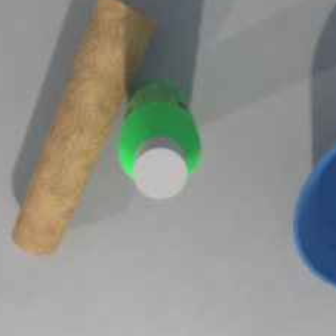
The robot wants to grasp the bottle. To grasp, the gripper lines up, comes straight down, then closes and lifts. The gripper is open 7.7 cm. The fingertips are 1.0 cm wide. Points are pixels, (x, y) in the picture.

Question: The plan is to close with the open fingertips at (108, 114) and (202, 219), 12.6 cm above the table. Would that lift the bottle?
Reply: Yes
